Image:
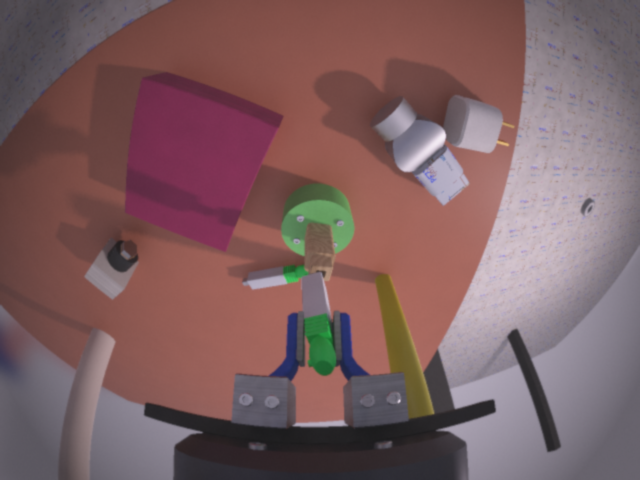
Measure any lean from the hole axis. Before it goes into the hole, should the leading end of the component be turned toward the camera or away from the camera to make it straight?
toward
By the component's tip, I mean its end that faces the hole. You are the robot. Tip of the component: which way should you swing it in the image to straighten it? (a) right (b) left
a
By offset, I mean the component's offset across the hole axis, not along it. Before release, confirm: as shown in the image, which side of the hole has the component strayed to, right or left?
Left
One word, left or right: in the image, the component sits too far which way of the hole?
left
